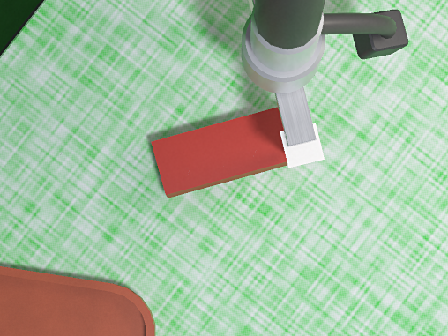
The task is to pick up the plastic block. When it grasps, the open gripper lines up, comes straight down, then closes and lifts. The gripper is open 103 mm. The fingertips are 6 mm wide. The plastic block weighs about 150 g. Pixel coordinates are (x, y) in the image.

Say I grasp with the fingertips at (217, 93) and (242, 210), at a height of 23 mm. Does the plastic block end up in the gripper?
Yes.
